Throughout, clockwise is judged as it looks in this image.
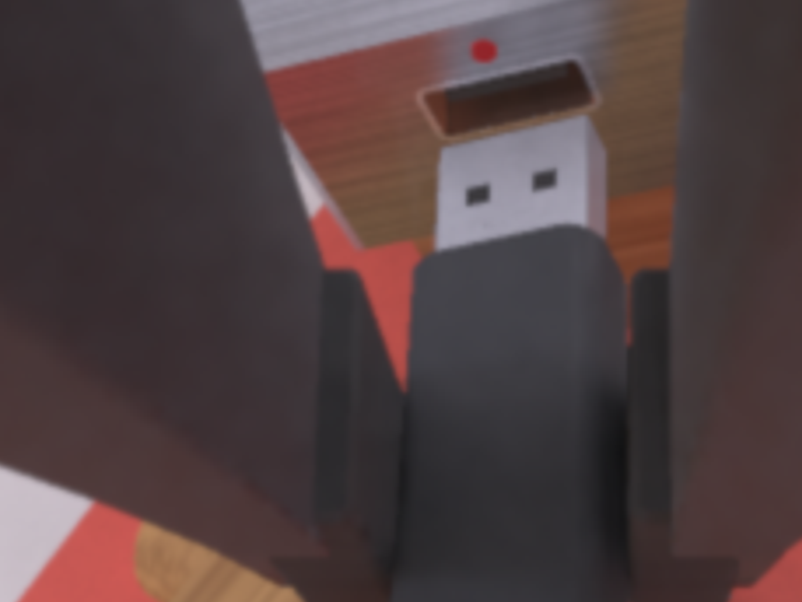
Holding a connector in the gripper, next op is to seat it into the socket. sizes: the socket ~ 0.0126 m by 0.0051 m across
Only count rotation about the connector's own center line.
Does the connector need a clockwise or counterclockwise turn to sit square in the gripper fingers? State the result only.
clockwise
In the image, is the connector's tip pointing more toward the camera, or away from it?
away
